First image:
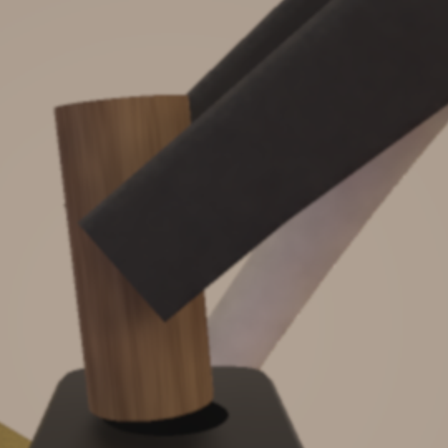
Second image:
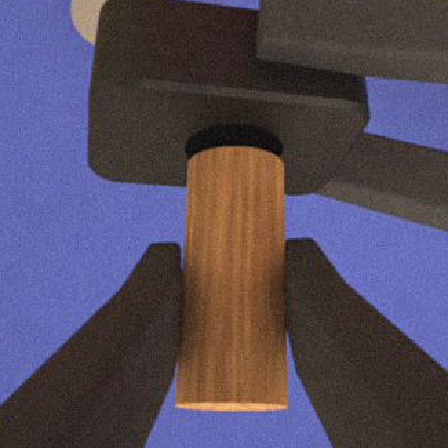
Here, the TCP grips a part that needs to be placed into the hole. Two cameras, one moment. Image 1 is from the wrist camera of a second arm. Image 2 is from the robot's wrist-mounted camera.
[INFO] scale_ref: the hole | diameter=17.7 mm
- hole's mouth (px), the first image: (165, 414)
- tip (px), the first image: (151, 399)
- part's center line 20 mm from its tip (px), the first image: (136, 256)
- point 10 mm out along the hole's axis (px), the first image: (165, 344)
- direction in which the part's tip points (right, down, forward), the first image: [0.09, 0.97, 0.21]
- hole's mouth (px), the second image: (234, 150)
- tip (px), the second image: (236, 166)
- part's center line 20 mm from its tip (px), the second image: (233, 277)
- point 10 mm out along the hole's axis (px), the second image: (234, 200)
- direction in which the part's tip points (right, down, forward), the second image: [0.01, -0.89, 0.46]
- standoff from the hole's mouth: 2 mm
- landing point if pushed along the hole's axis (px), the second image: (235, 155)
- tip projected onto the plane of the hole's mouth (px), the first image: (151, 415)

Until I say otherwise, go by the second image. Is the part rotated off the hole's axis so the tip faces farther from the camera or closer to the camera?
closer

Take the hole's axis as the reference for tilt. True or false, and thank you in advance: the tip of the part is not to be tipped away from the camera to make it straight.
False

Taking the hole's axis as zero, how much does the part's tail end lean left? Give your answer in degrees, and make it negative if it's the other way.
1

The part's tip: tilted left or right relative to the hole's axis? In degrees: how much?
1° right

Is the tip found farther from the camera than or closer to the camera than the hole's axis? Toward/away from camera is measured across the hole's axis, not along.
farther

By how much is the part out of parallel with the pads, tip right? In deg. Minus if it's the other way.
3
